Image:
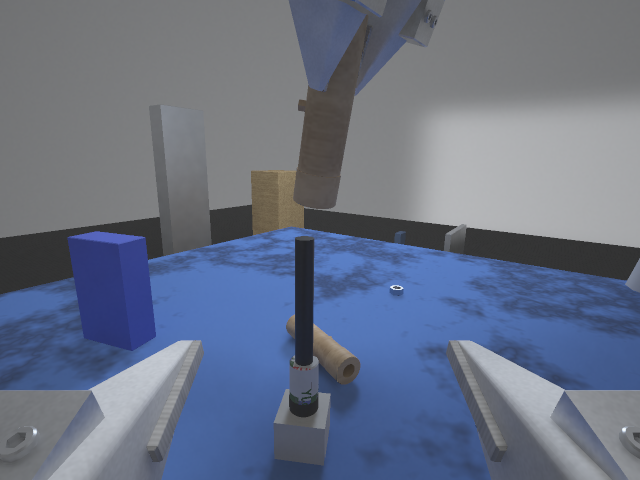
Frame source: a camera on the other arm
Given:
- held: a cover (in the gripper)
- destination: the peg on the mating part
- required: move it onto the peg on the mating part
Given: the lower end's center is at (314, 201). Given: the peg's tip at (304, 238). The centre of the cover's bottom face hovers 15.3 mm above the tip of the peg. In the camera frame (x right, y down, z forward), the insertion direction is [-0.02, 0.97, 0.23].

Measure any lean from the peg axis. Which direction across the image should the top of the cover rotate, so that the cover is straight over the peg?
Left

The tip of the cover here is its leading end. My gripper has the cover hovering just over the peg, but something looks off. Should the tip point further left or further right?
Further right.

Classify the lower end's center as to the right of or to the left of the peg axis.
Right

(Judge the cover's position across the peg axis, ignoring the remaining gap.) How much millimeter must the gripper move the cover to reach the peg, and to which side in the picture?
4.2 mm to the left

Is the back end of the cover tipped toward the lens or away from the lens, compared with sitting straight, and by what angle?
Toward the lens, 11°

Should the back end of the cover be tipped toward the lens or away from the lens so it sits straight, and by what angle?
Away from the lens, 11°

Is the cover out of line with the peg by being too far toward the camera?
No

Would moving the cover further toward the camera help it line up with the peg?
Yes
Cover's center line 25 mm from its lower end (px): (323, 144)
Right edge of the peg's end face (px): (314, 238)
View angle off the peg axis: 77°
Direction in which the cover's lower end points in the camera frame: [-0.15, 0.90, 0.41]
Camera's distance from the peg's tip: 14.7 cm
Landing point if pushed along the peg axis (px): (314, 235)
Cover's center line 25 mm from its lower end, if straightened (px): (315, 143)
